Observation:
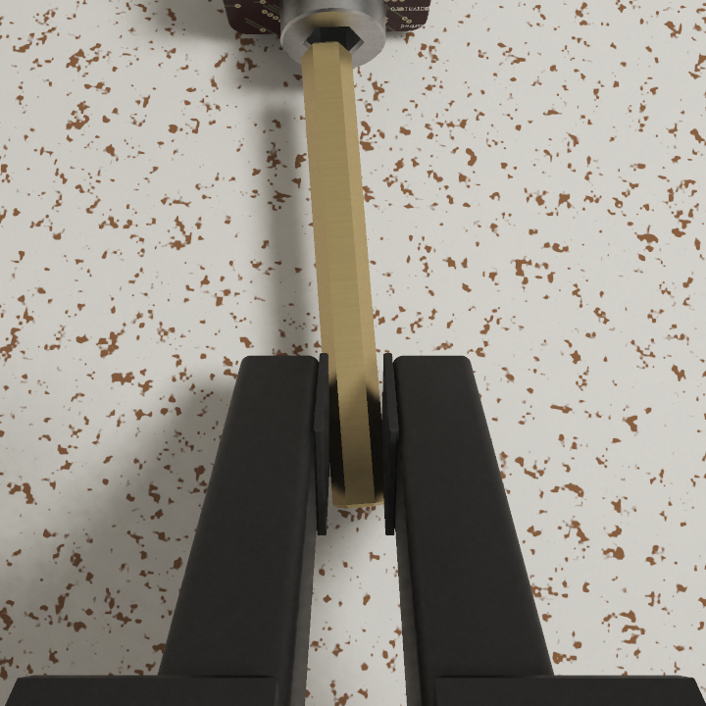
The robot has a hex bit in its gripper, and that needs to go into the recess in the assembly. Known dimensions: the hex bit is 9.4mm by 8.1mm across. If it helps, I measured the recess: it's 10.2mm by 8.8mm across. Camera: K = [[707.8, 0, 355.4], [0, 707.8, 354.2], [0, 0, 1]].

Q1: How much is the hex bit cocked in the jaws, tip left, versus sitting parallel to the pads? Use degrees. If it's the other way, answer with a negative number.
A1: 4
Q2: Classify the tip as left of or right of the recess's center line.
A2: Left
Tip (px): (326, 53)
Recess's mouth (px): (333, 43)
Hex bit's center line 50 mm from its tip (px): (346, 316)
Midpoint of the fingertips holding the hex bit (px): (355, 403)
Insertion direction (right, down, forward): [-0.03, -0.99, 0.15]
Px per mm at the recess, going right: 5.4
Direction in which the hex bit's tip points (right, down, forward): [-0.08, -0.99, 0.15]
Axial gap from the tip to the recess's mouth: 2 mm
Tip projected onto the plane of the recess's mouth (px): (325, 43)
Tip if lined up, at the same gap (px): (333, 52)
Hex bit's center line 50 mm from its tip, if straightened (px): (334, 317)
